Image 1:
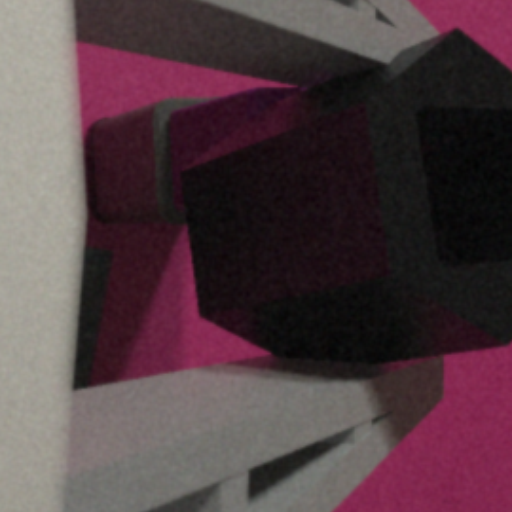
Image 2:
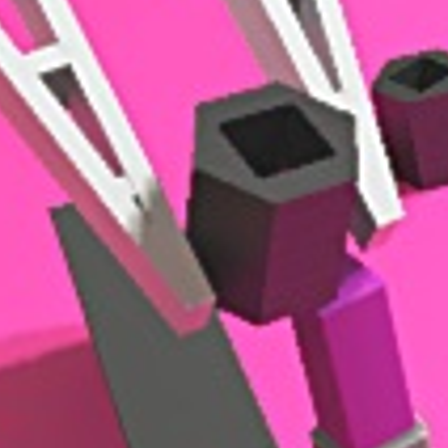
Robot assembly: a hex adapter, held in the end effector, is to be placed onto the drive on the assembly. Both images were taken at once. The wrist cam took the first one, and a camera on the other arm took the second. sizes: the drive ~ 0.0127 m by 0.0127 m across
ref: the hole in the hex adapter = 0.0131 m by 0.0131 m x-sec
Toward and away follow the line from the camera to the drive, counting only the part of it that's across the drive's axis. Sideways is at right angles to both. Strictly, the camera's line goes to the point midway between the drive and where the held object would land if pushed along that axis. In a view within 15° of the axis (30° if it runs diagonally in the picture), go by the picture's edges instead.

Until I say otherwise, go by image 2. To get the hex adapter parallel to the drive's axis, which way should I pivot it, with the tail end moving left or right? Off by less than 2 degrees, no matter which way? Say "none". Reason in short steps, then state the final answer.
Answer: Leading end at (260, 265)
20 mm back along its center line: (272, 173)
If it were straight, that would be at (232, 160)
The difference has a component of 36.0 px right
At about 6.91 px/mm, that's 36.0 / 6.91 = 5.2 mm
Its tail end leans asin(5.2 / 20) = 15° that way, so its leading end points left
So: Left
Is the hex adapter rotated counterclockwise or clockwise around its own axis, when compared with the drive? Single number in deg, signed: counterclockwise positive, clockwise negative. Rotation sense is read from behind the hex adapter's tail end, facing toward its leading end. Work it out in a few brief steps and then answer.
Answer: Across its leading end, its midline runs from (185, 291) to (331, 240)
Matched to the drive, that would run from (184, 291) to (331, 240)
So it's rolled about 1° counterclockwise
So: 1
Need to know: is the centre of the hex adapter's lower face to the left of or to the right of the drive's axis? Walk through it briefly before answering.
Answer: Leading end at (260, 265), drive at (332, 278)
Gap along the axis ≈ 5.2 mm
Pushed straight on, it lands at (267, 290)
Its miss has a component of 65.9 px left
Scale that way ≈ 6.49 px/mm
Offset = 65.9 / 6.49 = 10.2 mm
So: Left
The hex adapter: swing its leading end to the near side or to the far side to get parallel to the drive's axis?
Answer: Near side
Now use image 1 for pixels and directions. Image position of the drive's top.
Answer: (309, 147)
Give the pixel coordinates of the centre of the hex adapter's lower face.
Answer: (288, 237)
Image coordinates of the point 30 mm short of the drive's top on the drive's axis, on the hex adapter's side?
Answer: (441, 129)
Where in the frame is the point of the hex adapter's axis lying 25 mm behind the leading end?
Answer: (466, 188)
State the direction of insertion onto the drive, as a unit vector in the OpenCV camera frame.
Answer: [-0.44, 0.00, 0.90]
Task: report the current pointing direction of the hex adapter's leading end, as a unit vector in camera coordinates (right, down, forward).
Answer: [-0.68, 0.18, 0.71]
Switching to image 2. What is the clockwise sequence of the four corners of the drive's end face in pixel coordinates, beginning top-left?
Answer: (285, 279), (344, 249), (379, 278), (319, 309)
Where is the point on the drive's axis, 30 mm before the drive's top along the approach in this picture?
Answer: (294, 121)
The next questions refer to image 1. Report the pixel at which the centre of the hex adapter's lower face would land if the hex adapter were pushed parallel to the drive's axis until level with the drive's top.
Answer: (271, 236)
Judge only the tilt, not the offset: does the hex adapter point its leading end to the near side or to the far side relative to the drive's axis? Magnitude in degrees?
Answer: Near side, 18 degrees
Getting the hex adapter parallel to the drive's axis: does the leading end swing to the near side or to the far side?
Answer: Far side
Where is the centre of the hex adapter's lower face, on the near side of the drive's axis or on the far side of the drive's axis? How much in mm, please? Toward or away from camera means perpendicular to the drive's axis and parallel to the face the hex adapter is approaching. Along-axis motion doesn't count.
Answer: Near side, 4.7 mm
